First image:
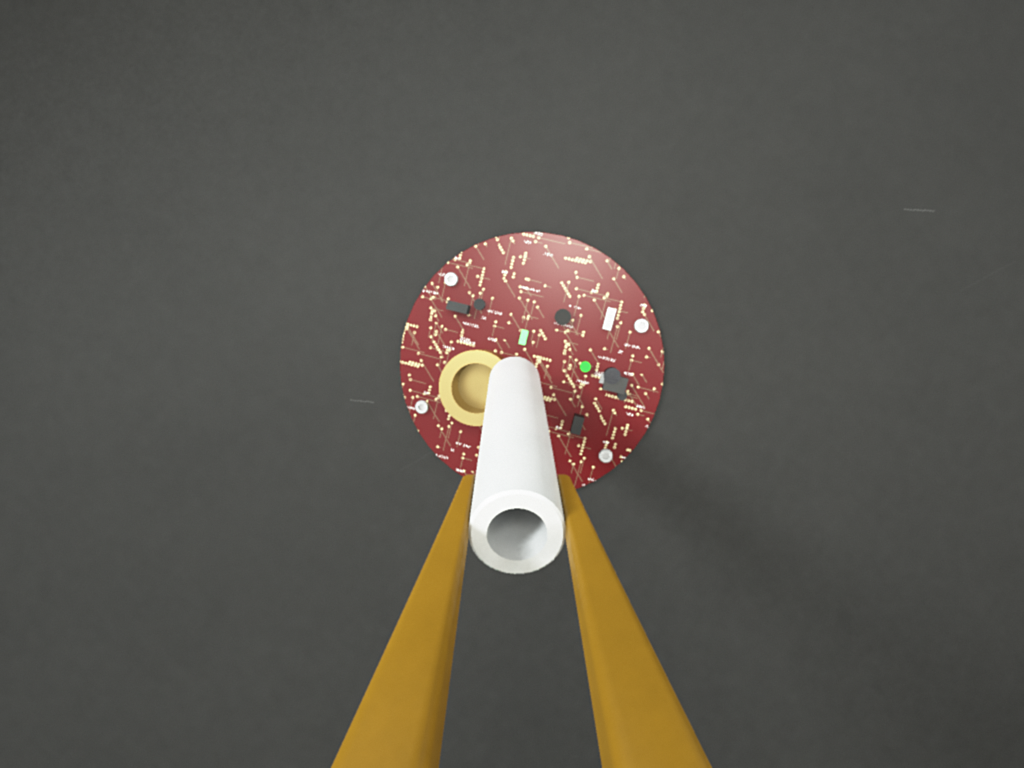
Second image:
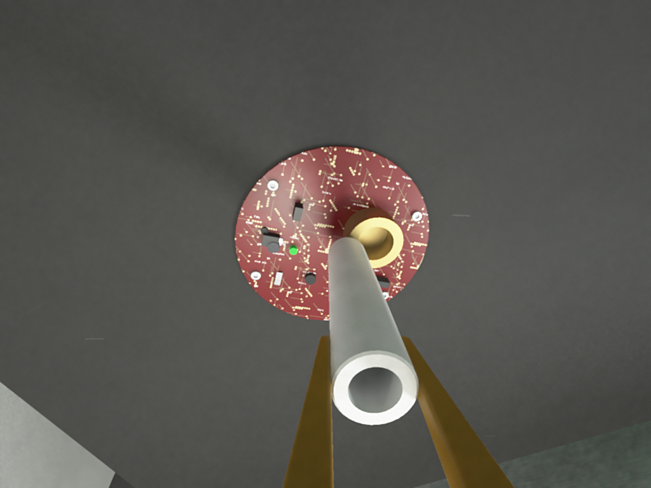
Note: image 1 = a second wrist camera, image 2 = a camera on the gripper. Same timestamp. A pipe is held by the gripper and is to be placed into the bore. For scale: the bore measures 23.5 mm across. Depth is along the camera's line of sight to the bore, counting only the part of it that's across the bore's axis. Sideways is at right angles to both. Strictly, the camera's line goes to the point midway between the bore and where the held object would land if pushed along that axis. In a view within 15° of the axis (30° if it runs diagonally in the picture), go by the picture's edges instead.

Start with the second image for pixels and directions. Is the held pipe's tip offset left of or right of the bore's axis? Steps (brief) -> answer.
Tip at [346, 255], bore at [375, 244]
Gap along the axis ≈ 5.8 mm
Pushed straight in, it lands at [345, 250]
Its miss has a component of 30.2 px left
Scale that way ≈ 1.63 px/mm
Offset = 30.2 / 1.63 = 18.5 mm
Answer: Left
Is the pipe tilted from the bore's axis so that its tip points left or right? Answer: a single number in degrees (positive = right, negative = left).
0
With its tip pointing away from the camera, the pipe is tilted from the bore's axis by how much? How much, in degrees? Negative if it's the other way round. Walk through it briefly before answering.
If it were straight, the pipe would be seen about 32° from end-on
It's seen about 18° from end-on
Its back end leans 32 - 18 = 14° towards the camera, so its tip points away from the camera
Answer: 14
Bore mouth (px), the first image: [476, 388]
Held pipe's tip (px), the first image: [514, 381]
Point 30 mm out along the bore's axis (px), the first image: [463, 395]
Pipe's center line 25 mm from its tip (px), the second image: [349, 269]
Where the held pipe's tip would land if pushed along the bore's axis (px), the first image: [515, 380]
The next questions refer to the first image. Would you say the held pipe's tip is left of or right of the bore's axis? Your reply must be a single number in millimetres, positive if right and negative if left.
18.5
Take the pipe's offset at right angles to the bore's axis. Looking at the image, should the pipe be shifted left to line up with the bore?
Yes
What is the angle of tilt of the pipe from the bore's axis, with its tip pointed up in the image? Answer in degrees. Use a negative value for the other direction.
13
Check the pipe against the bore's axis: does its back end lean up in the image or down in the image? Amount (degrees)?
13 degrees down
